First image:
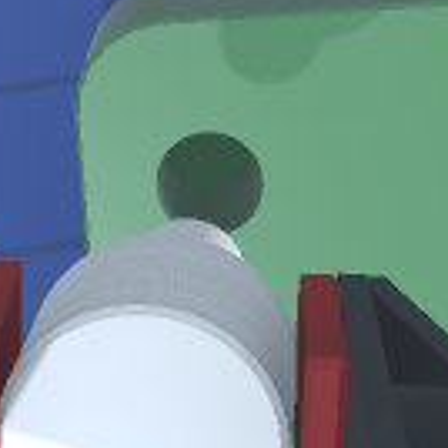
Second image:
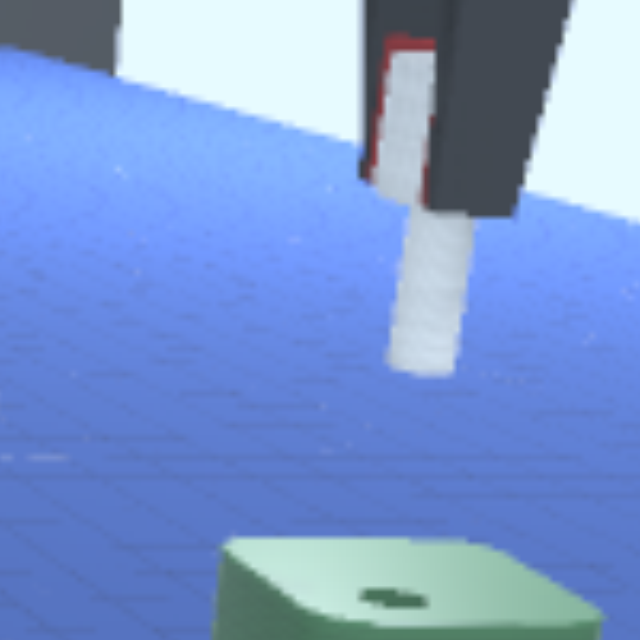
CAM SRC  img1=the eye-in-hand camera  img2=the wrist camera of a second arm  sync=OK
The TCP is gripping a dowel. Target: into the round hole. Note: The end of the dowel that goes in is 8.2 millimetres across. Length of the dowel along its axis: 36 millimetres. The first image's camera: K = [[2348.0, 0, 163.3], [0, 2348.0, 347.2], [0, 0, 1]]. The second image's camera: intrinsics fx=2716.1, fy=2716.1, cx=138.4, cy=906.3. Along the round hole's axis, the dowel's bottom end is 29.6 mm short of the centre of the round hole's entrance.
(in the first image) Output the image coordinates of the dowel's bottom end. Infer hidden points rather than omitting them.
(188, 273)

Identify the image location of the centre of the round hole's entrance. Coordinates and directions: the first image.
(209, 184)

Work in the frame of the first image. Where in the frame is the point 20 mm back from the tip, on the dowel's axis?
(164, 360)

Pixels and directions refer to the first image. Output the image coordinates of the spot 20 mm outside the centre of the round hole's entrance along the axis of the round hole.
(205, 250)

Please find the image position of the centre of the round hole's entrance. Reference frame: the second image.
(393, 598)

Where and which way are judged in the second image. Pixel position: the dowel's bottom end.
(420, 366)

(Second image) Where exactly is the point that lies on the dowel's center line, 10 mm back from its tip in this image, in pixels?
(432, 284)

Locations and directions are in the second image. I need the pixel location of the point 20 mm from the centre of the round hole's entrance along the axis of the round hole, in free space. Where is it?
(414, 442)

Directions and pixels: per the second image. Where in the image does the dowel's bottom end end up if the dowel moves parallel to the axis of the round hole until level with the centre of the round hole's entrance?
(389, 601)

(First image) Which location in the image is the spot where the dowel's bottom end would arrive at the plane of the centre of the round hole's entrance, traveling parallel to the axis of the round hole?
(196, 172)

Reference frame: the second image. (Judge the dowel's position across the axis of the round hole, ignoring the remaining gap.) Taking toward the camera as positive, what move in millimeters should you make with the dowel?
-1 mm

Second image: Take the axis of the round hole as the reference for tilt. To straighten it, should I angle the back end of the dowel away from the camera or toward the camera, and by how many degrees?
Away from the camera, 3 degrees
